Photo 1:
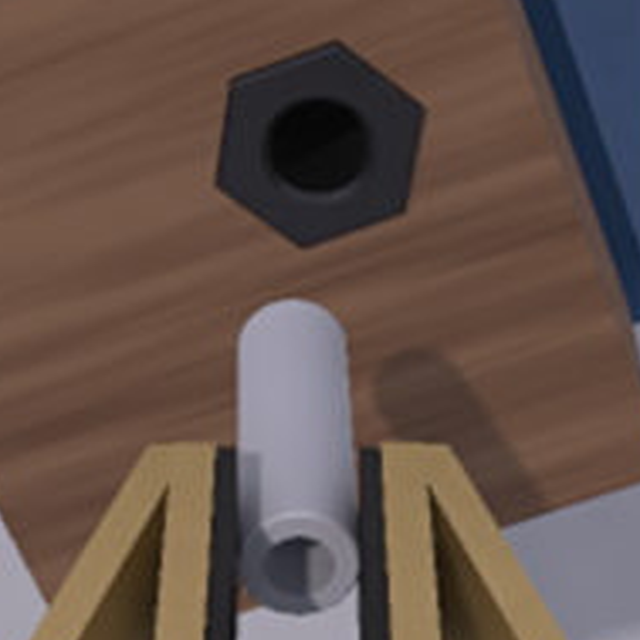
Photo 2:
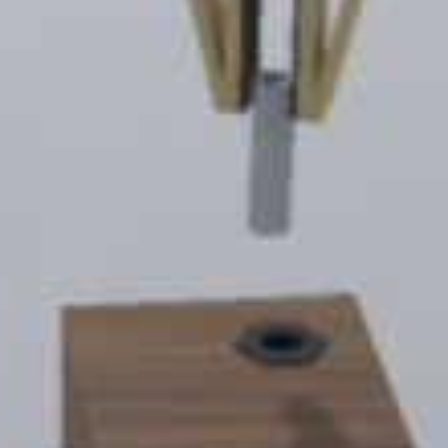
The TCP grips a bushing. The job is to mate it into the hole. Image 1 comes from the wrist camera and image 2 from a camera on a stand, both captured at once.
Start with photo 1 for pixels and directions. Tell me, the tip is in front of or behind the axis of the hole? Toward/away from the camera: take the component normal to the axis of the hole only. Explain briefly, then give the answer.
Photo 1: tip at [292, 348], hole at [319, 151]
Photo 2: tip at [268, 227], hole at [281, 340]
Let g be the gap along the axis, d the offset away from photo 1's camera, and s the offset to the right in photo 1
s ≈ -2.4 mm
In photo 1 it looks 14.1 mm out along the axis: 0.39 g + 0.92 d + 0.01 s = 14.1
In photo 2 it looks 20.4 mm out along the axis: 0.88 g - 0.46 d - 0.08 s = 20.4
Solving: g = 25.4 mm, d = 4.6 mm
Final answer: behind
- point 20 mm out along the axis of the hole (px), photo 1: [322, 258]
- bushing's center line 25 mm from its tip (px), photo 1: [297, 527]
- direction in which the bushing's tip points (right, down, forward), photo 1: [-0.02, -0.54, 0.84]
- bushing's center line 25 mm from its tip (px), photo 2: [274, 101]
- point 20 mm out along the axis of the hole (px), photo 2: [285, 244]
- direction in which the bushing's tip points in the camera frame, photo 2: [-0.09, 0.89, 0.44]
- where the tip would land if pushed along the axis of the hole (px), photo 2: [264, 350]
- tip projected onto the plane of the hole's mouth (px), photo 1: [290, 204]

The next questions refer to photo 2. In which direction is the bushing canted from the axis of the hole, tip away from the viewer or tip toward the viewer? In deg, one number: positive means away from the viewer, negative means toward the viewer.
0
